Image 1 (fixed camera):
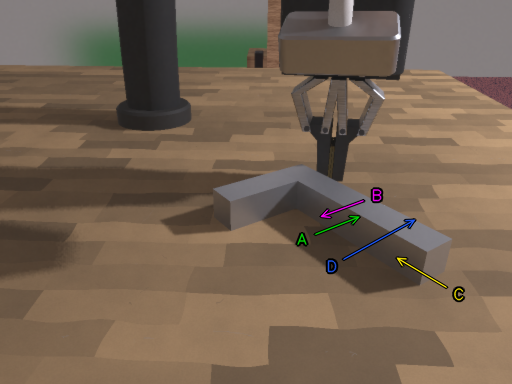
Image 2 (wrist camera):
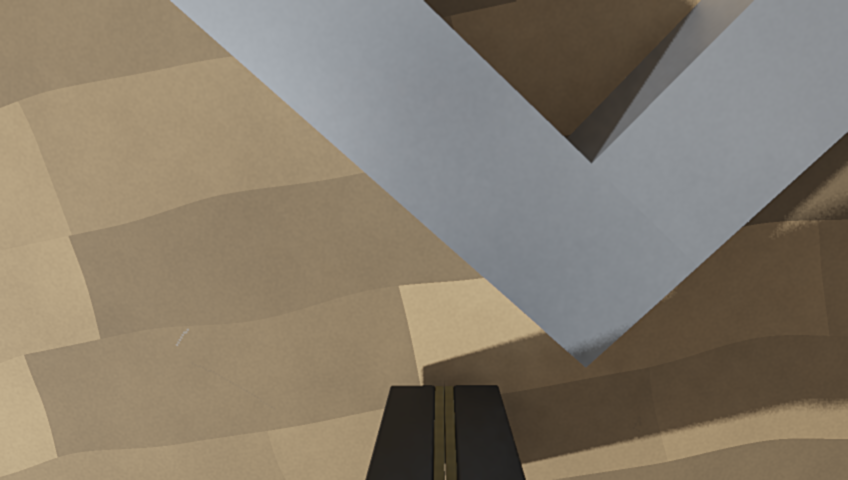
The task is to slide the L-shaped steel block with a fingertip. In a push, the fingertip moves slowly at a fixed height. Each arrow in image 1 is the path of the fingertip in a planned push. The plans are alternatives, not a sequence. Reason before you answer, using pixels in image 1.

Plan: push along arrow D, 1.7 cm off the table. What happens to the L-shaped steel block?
Center of mass: (320, 209)
Path: (343, 259) to (414, 220)
Looking along the push, its line passes 5.5 cm right of the center of mass.
Pushing on the right turns it counterclockwise.
Answer: It slides, and turns counterclockwise by about 30° (seen from above).

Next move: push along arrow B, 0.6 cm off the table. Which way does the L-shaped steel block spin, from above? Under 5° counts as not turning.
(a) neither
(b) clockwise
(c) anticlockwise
Center of mass: (320, 209)
Path: (363, 200) to (321, 216)
Looking along the push, its line passes 0.1 cm left of the center of mass.
That leaves almost no lever to turn it.
Answer: a
